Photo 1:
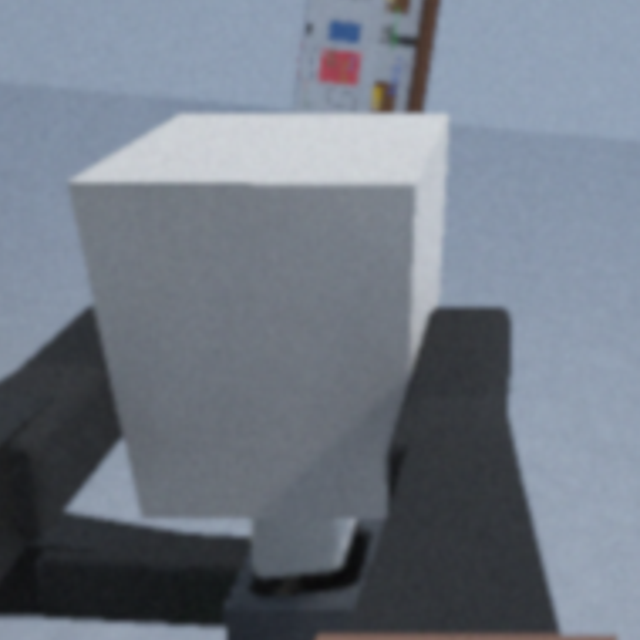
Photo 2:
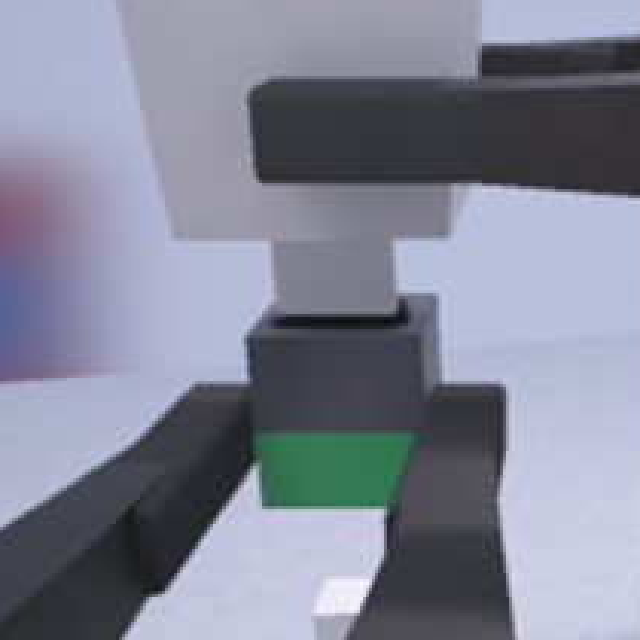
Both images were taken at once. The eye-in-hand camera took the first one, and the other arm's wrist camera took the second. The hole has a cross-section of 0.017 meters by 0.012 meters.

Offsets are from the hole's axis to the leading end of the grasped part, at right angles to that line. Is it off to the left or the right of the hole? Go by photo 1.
left

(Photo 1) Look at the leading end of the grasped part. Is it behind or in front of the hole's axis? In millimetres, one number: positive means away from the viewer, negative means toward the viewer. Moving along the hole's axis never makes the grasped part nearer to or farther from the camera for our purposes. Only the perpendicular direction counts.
0

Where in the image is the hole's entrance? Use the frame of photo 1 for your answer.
(314, 557)

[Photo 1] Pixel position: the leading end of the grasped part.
(307, 545)

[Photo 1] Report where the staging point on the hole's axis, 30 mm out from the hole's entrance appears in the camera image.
(302, 326)

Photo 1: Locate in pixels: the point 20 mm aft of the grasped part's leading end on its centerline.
(298, 393)

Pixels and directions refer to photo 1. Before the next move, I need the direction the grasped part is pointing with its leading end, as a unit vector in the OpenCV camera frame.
[0.00, 0.96, 0.27]

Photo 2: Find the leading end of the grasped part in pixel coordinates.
(343, 301)

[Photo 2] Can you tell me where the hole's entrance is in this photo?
(346, 312)

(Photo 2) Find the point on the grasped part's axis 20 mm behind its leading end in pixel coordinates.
(332, 146)

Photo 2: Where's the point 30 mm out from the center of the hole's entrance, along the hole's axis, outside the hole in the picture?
(329, 75)

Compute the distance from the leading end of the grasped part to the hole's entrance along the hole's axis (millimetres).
2

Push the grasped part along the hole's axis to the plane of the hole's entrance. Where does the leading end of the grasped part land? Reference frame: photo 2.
(344, 313)

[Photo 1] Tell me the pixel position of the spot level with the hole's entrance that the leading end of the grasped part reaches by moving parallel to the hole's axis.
(308, 556)

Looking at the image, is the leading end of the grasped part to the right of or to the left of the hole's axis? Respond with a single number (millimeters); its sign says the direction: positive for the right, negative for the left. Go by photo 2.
0
